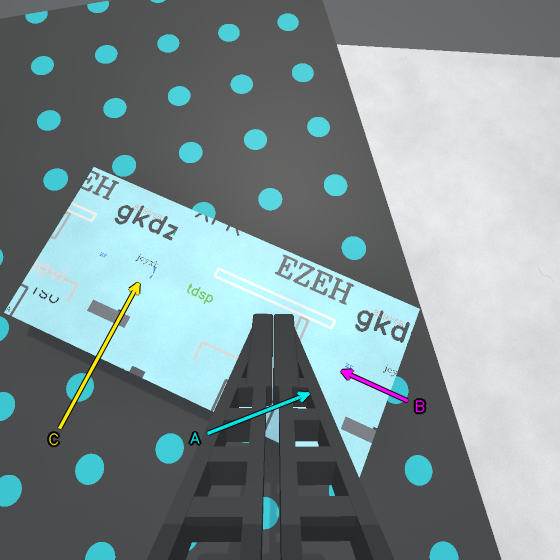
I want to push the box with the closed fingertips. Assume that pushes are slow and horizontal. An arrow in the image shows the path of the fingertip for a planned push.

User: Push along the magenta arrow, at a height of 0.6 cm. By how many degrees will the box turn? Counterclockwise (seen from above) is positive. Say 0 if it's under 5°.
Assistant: 0
